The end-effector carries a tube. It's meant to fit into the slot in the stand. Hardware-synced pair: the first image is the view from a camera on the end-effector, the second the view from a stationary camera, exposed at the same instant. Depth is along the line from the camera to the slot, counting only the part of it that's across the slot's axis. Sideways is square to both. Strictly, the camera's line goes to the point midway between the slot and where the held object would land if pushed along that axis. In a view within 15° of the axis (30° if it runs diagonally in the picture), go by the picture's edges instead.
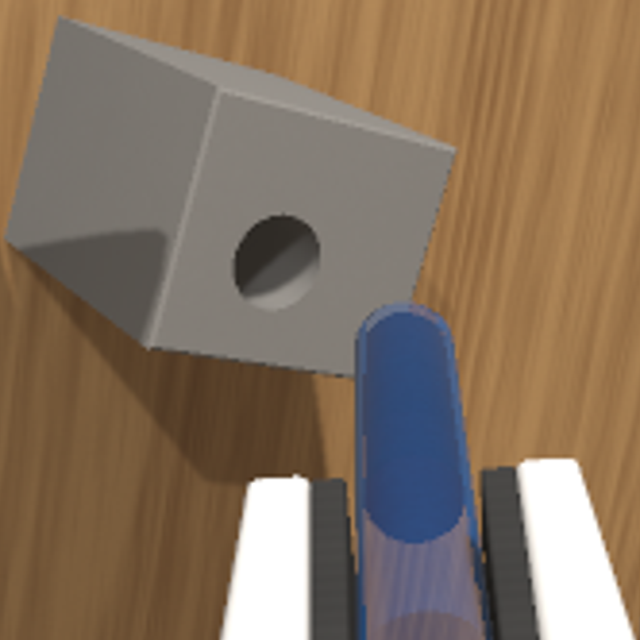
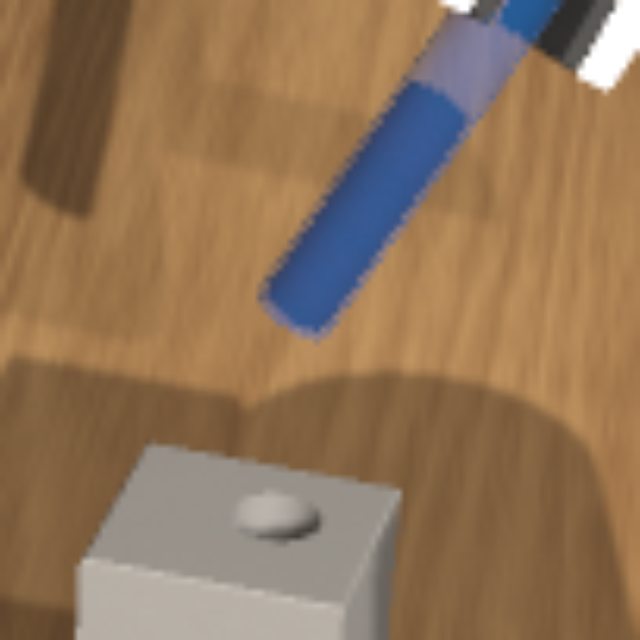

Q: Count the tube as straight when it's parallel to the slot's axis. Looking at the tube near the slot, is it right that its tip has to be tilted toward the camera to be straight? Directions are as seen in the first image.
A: Yes
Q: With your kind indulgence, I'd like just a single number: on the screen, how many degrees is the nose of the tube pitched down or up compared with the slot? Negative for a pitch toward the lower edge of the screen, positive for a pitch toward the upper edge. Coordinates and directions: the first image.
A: +19.8°
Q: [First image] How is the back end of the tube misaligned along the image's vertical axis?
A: Tilted down
